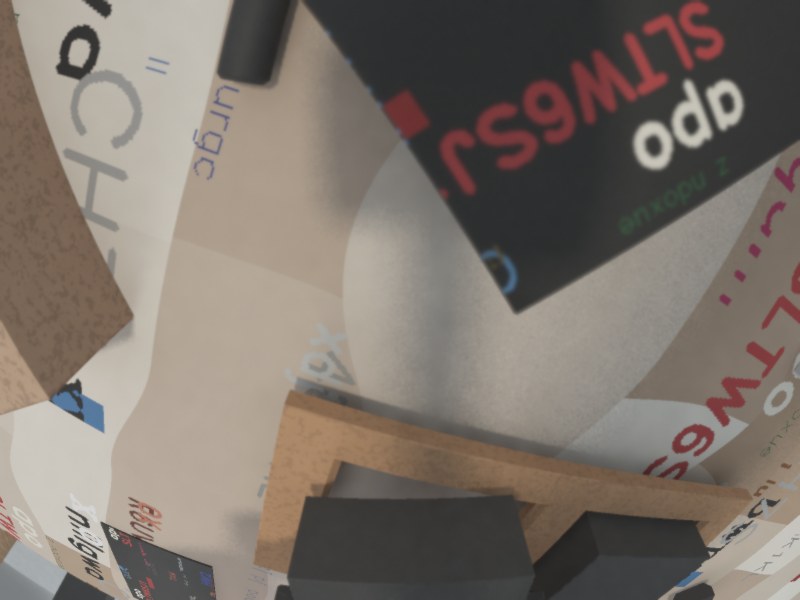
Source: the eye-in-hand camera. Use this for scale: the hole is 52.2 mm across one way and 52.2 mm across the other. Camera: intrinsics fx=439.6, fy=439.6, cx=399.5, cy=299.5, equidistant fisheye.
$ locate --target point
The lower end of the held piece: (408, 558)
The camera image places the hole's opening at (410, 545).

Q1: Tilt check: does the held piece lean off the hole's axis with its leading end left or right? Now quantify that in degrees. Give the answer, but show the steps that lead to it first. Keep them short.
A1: Leading end at (408, 558)
10 mm back along its center line: (409, 588)
If it were straight, that would be at (407, 589)
The difference has a component of 1.6 px right
At about 3.98 px/mm, that's 1.6 / 3.98 = 0.4 mm
Its rear end leans asin(0.4 / 10) = 2° that way, so its leading end points left
So: left, 2°
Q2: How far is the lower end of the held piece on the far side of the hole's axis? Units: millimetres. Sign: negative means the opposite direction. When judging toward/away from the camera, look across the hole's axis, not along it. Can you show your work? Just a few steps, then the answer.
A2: Leading end at (408, 558), hole at (410, 545)
Gap along the axis ≈ 6.1 mm
Pushed straight in, it lands at (409, 540)
Its miss has a component of 4.9 px to the near side
Scale that way ≈ 1.85 px/mm
Offset = 4.9 / 1.85 = 2.6 mm
So: -2.6
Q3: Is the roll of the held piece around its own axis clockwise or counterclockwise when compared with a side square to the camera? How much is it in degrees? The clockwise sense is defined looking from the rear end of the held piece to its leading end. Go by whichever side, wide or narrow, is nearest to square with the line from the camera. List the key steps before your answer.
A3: Across its leading end, its midline runs from (318, 555) to (498, 553)
Square to the camera, that would run from (318, 556) to (499, 552)
So it's rolled about 1° clockwise
So: clockwise, 1°
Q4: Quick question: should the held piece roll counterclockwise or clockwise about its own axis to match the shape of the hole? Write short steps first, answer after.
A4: Across its leading end, its midline runs from (318, 555) to (498, 553)
Matched to the hole, that would run from (319, 538) to (490, 569)
So it's rolled about 19° counterclockwise
So: clockwise
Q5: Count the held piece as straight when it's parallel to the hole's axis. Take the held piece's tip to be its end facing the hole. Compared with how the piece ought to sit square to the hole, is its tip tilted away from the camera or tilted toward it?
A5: Away from the camera
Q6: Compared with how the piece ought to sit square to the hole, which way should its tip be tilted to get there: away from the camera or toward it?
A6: Toward it
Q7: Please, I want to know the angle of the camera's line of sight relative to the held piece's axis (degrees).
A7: 54°
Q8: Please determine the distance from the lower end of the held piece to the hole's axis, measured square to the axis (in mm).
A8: 2.7 mm
